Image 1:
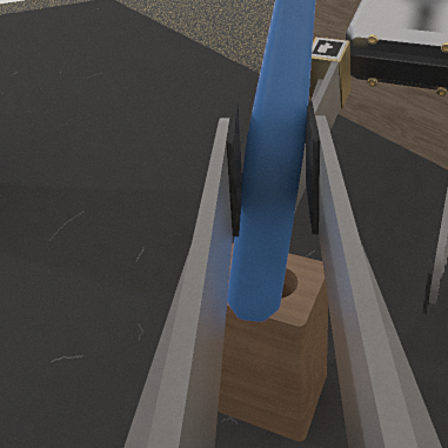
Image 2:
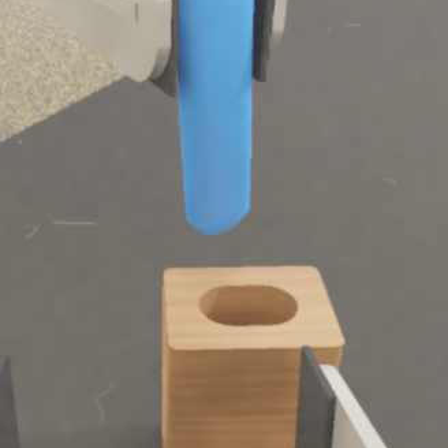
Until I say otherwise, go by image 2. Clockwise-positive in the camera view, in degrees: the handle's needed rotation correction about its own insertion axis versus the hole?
22°
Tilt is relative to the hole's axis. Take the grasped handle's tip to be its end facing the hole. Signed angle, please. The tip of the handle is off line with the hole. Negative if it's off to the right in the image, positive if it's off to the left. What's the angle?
-4°
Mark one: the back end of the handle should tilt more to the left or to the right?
right
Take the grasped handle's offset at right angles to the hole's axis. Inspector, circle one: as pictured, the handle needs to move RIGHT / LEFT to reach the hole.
Right
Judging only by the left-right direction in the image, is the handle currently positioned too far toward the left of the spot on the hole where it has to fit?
Yes
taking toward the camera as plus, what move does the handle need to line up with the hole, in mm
+19.0 mm
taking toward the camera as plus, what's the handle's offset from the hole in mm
-19.0 mm
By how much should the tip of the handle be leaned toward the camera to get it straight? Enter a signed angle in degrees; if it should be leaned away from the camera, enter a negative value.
11°
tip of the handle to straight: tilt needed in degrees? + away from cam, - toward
-11°
